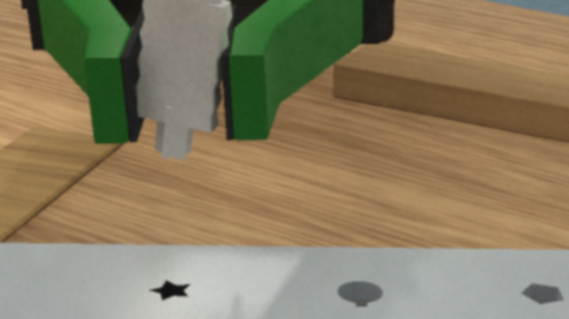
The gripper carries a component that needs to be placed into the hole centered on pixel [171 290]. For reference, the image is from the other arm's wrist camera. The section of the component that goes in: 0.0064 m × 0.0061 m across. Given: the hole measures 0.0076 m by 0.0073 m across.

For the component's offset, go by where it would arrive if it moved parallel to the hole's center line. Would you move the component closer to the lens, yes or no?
Yes
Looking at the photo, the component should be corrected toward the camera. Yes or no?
Yes
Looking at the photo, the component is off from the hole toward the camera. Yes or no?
No
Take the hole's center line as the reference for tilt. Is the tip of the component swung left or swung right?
It's swung left.
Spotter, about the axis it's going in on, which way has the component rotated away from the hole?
Clockwise
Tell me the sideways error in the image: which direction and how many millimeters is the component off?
Right, 1.1 mm
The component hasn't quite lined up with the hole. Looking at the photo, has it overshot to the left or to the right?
It has overshot to the right.
